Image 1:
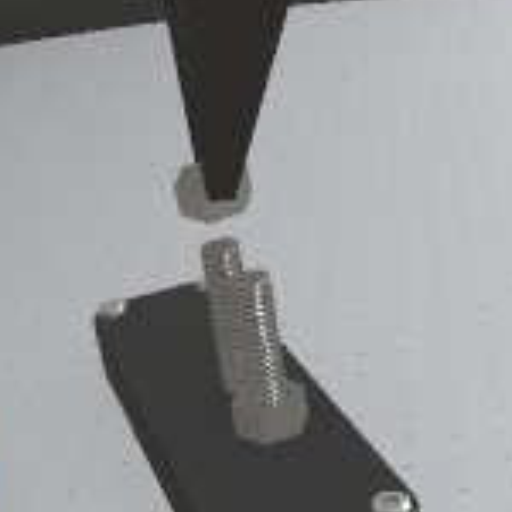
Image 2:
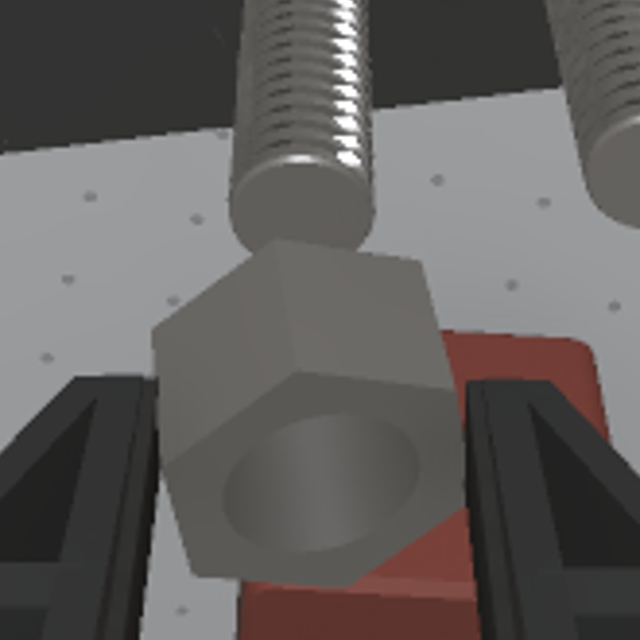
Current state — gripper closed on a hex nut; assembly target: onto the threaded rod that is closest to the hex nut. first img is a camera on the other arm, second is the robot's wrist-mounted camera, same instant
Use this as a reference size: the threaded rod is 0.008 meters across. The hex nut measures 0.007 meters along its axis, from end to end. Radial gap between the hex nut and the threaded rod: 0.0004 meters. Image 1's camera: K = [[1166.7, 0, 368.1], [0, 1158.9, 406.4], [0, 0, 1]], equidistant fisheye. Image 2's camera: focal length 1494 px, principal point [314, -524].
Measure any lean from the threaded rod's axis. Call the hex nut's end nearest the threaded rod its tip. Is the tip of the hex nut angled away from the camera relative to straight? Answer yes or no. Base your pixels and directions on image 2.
no
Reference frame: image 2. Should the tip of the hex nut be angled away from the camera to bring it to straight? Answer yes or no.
yes
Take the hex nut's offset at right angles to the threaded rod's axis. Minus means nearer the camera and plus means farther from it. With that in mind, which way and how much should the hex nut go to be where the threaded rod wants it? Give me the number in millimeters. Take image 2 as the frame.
+0.7 mm
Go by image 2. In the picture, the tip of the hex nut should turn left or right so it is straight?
right
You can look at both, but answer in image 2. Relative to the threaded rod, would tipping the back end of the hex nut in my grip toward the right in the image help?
No
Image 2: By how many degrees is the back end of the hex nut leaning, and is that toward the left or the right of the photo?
10.0°, toward the right.
